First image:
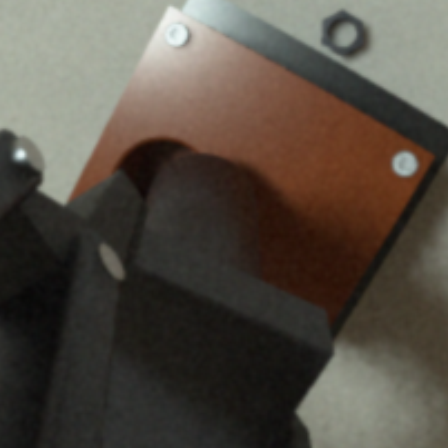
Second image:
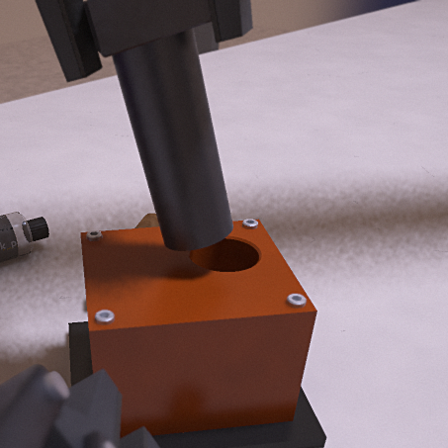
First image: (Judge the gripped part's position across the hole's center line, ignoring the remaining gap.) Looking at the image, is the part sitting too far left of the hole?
No
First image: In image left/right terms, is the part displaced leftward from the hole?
No
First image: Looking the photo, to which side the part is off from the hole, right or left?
Right
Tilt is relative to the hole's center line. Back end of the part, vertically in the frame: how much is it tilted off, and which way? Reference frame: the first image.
13°, down
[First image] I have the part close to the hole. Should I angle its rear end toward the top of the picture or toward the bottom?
Top
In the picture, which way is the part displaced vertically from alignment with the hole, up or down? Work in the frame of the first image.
Down
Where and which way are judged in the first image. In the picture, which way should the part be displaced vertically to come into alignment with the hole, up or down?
Up
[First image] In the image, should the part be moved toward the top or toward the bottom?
Top
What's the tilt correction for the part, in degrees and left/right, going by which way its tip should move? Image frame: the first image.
9° right
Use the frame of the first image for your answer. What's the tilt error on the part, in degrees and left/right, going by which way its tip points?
9° left
